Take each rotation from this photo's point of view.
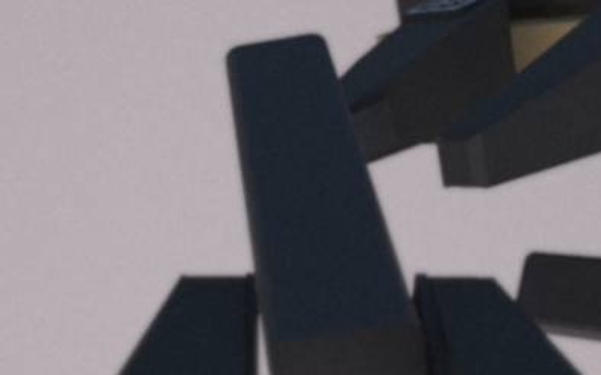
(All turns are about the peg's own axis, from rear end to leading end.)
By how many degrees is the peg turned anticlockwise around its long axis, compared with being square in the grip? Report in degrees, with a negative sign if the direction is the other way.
9
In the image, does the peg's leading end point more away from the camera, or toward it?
Away
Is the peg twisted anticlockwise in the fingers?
Yes
